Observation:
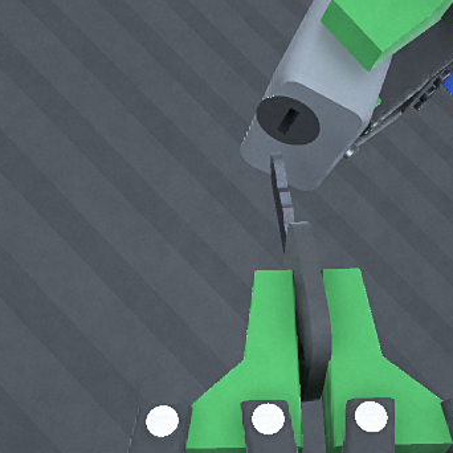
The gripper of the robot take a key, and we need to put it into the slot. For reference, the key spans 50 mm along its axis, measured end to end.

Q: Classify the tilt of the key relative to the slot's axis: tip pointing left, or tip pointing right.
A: left
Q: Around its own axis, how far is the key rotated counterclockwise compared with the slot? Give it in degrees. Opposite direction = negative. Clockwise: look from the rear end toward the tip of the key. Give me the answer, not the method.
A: 18
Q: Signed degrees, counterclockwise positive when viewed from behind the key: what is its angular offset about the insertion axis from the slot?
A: +18
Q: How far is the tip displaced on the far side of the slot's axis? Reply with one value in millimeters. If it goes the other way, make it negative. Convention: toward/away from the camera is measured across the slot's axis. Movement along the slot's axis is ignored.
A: -2.1
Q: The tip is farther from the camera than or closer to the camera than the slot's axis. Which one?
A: closer
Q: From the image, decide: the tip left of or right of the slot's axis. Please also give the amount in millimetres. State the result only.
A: right, 0.4 mm
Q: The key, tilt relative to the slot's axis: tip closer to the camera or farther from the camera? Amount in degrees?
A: farther, 10 deg
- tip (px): (275, 156)
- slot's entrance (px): (287, 121)
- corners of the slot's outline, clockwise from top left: (290, 107), (299, 112), (285, 134), (276, 130)
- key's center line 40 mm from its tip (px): (306, 330)
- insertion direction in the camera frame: [0.33, -0.82, 0.46]
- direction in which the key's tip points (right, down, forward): [-0.11, -0.84, 0.54]
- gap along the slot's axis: 11.3 mm
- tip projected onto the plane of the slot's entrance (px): (292, 115)
